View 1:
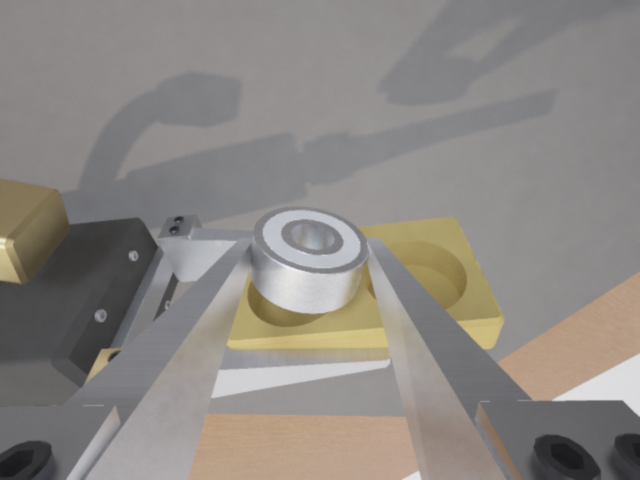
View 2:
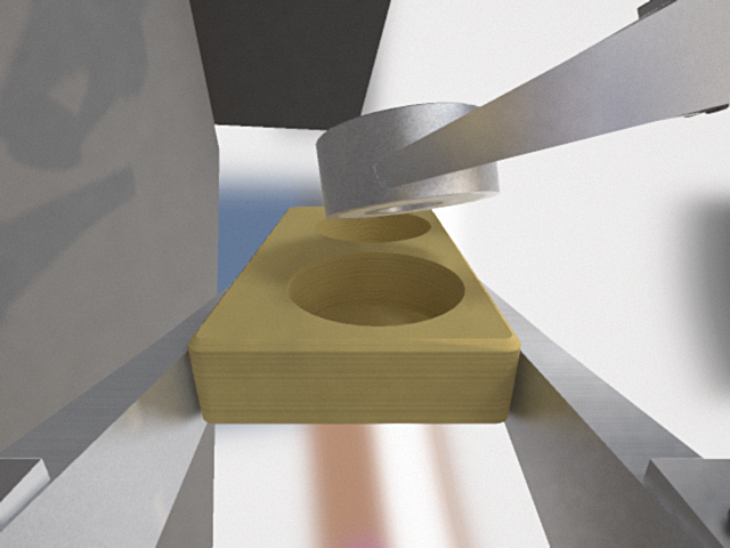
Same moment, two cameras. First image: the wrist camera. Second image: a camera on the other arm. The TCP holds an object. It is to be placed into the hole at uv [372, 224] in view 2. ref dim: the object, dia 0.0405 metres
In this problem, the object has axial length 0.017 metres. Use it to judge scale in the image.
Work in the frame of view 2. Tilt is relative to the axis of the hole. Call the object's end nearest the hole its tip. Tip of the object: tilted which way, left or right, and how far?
9° to the right

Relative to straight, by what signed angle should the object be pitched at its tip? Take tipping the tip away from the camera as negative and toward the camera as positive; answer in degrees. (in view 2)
-18°

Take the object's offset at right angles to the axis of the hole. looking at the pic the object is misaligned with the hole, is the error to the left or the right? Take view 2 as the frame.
to the right

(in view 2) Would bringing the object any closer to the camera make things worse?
Yes

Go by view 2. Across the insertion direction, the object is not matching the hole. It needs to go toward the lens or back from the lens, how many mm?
Back from the lens, 42.1 mm.

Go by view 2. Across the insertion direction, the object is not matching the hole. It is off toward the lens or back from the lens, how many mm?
Toward the lens, 42.1 mm.
